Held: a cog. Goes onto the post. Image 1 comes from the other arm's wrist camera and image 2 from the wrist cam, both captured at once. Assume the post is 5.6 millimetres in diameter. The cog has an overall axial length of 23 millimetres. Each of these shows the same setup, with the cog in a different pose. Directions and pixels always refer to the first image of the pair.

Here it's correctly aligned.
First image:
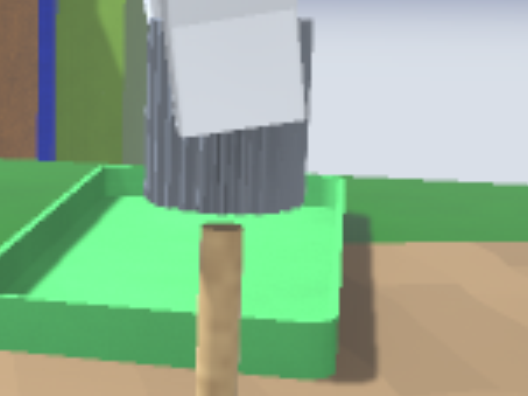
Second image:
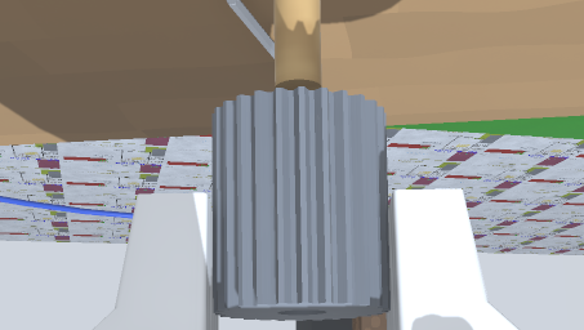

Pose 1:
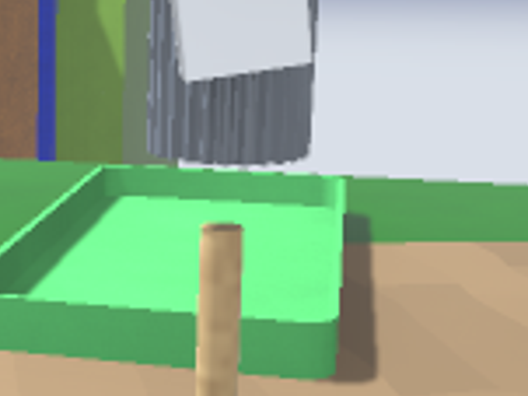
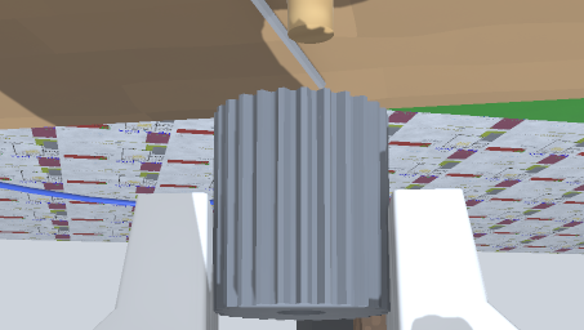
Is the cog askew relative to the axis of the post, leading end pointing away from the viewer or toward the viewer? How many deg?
Away, 1 degree
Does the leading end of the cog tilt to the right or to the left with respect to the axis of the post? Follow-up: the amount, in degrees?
0 degrees
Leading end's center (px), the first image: (226, 151)
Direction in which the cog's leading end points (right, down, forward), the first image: [0.00, 0.98, 0.21]
